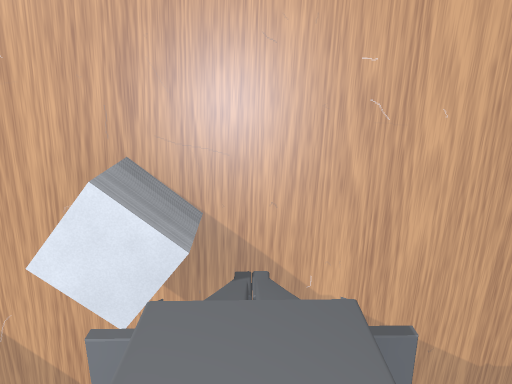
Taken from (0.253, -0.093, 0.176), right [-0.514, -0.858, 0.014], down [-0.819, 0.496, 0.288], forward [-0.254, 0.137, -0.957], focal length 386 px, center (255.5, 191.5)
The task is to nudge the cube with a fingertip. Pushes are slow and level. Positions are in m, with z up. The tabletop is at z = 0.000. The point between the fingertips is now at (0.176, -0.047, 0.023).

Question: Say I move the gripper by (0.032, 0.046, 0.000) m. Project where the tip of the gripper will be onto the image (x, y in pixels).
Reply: (126, 277)

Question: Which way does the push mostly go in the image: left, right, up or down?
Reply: left

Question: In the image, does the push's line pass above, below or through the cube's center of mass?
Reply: Below it

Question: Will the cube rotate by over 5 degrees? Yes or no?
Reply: Yes

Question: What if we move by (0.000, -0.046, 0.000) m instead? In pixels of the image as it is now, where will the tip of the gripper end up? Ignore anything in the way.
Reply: (344, 233)

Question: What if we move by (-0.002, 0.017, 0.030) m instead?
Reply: (216, 349)

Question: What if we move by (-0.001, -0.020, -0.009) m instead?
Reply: (289, 255)

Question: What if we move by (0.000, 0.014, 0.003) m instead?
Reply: (224, 302)
